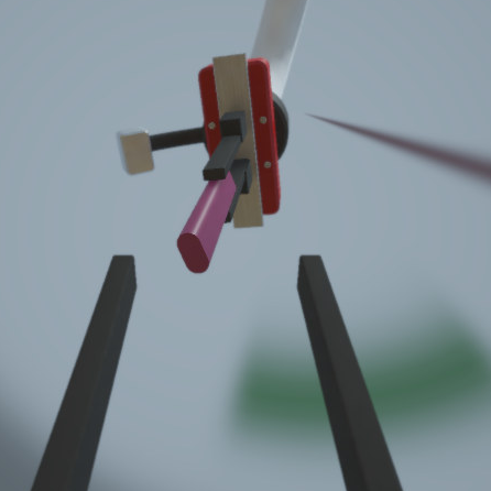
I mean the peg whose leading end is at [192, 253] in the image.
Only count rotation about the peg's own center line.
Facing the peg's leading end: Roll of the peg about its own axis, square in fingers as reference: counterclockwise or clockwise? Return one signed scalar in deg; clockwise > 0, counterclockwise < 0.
-15.2

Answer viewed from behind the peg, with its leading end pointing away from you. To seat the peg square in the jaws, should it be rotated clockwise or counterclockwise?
counterclockwise

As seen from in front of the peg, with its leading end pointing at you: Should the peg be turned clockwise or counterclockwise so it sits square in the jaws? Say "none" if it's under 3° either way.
clockwise

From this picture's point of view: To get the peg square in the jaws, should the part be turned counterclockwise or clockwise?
clockwise
